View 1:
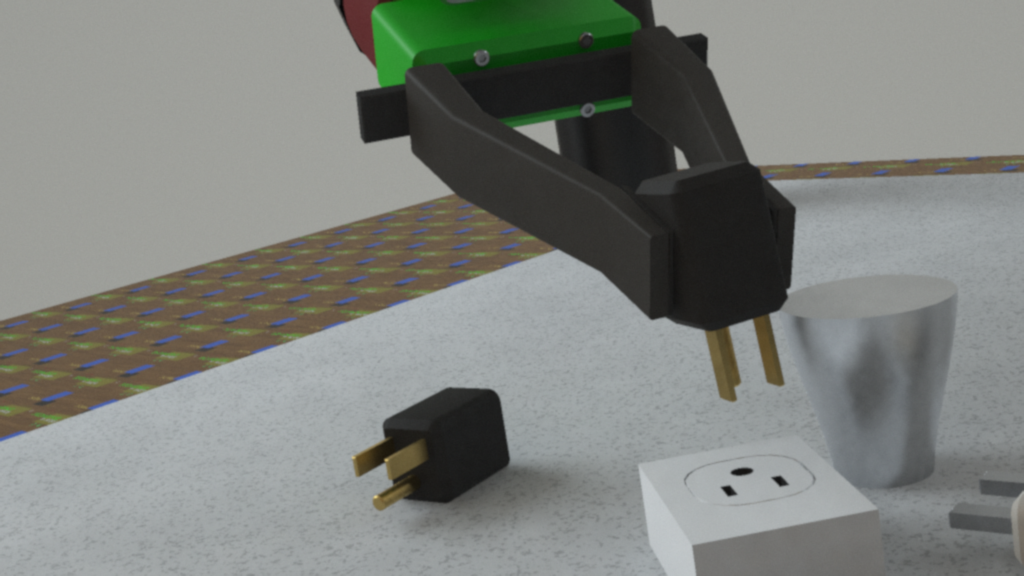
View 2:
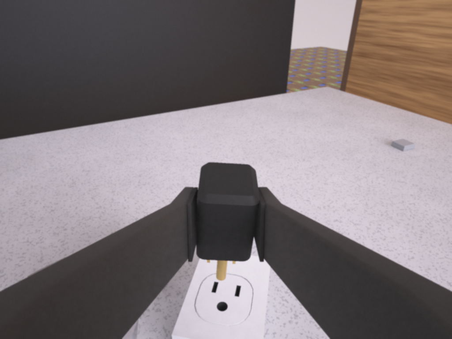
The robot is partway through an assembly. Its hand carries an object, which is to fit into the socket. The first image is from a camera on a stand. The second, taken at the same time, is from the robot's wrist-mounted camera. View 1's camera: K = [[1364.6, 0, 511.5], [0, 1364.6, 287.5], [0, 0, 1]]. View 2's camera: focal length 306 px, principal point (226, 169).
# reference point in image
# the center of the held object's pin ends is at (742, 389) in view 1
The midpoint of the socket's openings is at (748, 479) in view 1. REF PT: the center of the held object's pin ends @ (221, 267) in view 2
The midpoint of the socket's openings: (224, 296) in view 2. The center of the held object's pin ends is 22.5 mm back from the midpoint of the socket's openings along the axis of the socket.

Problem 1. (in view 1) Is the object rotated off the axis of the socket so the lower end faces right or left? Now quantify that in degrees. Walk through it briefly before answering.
Lower end at (742, 389)
50 mm back along its center line: (697, 187)
If it were straight, that would be at (717, 185)
The difference has a component of 20.0 px left
At about 4.31 px/mm, that's 20.0 / 4.31 = 4.6 mm
Its rear end leans asin(4.6 / 50) = 5° that way, so its lower end points right
Answer: Right, 5°
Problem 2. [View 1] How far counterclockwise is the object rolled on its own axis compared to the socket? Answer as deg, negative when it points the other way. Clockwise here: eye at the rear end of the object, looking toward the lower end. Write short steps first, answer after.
Across its lower end, its midline runs from (716, 397) to (768, 381)
Matched to the socket, that would run from (714, 396) to (771, 381)
So it's rolled about 11° counterclockwise
Answer: 11
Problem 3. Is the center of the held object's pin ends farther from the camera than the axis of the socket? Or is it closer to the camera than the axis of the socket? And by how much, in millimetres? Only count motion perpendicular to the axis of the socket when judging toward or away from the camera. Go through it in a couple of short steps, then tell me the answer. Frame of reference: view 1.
View 1: lower end at (742, 389), socket at (748, 479)
View 2: lower end at (221, 267), socket at (224, 296)
Let g be the gap along the axis, d the offset away from view 1's camera, and s the offset to the right in view 1
s ≈ 1.3 mm
In view 1 it looks 21.4 mm out along the axis: 0.94 g + 0.35 d = 21.4
In view 2 it looks 13.6 mm out along the axis: 0.62 g - 0.71 d + 0.34 s = 13.6
Solving: g = 22.4 mm, d = 1.0 mm
Answer: Farther, 1.0 mm
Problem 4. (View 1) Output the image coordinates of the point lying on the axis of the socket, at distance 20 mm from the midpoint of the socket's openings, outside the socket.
(738, 400)
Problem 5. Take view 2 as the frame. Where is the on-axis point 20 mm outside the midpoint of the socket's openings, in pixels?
(224, 270)
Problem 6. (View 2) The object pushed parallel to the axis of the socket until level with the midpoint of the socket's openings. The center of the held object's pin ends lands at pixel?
(221, 297)
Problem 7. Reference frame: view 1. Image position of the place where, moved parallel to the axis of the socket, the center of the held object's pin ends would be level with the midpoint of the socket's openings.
(754, 477)
